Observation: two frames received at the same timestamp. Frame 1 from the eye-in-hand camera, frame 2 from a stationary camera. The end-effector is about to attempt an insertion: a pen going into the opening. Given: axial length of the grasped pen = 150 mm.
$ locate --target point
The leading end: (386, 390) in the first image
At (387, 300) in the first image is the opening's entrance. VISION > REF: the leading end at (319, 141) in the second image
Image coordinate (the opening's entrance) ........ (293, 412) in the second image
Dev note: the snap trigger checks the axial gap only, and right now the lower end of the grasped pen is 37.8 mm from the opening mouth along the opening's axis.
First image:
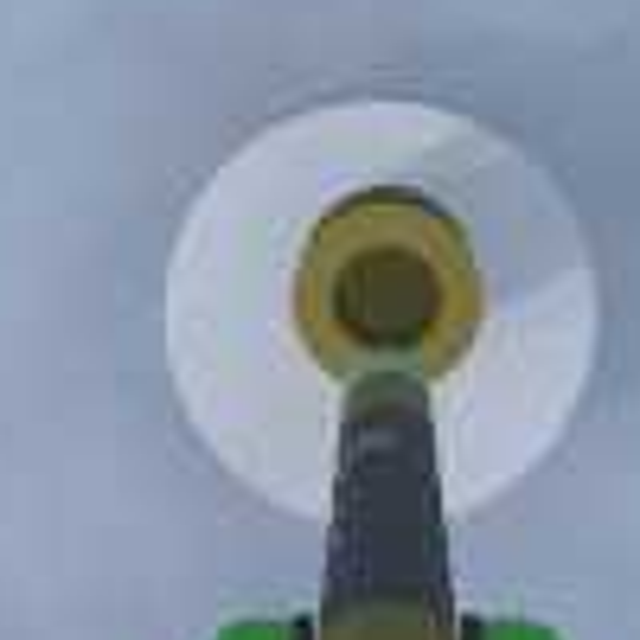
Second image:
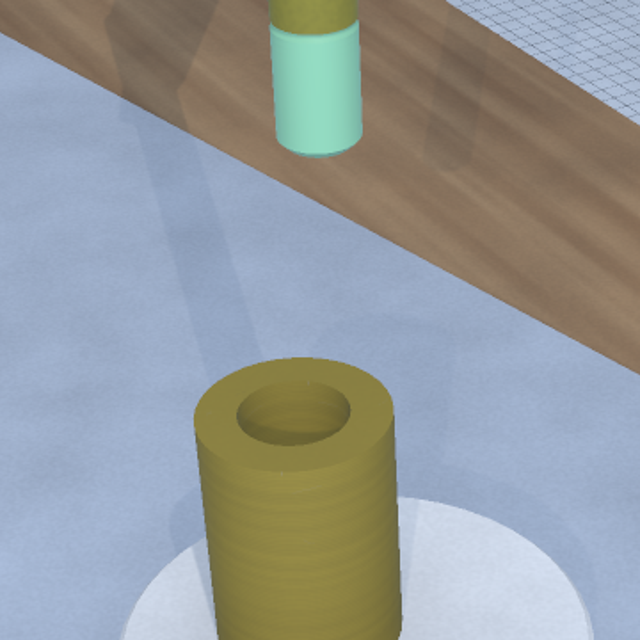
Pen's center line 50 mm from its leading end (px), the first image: (387, 488)
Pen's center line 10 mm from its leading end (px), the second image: (315, 58)
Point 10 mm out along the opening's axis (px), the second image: (288, 344)
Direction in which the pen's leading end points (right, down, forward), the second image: [0.02, 0.80, 0.60]
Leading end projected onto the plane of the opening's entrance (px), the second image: (336, 418)
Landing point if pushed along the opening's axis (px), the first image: (386, 342)
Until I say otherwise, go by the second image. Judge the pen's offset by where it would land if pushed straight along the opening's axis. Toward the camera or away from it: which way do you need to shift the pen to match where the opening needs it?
Away
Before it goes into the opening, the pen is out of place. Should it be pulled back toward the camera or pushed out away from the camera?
Pushed out
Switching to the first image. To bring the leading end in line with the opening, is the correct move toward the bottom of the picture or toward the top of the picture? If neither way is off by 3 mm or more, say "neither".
Up
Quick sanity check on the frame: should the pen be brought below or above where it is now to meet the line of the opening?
Above
